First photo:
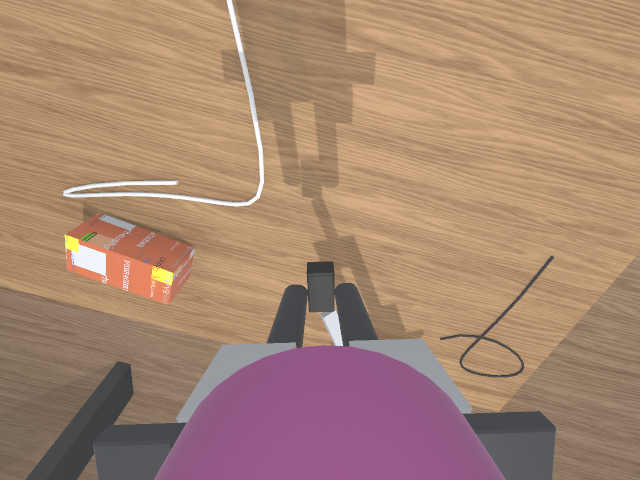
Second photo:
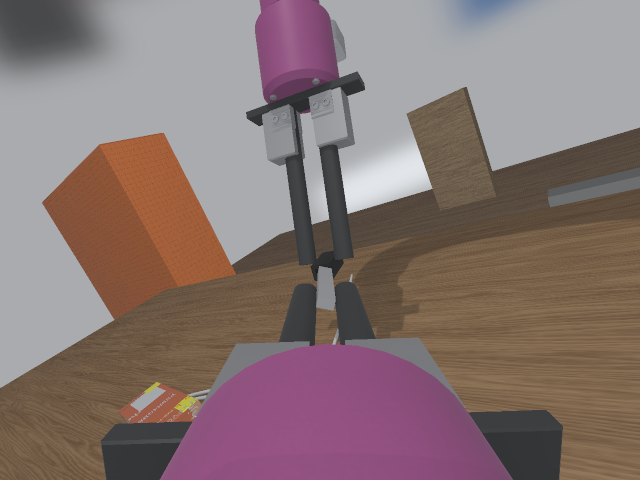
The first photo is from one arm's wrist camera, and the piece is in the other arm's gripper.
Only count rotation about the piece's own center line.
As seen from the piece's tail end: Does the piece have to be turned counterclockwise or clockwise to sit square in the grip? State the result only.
Counterclockwise

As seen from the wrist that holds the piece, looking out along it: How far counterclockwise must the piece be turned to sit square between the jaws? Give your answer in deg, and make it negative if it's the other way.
13
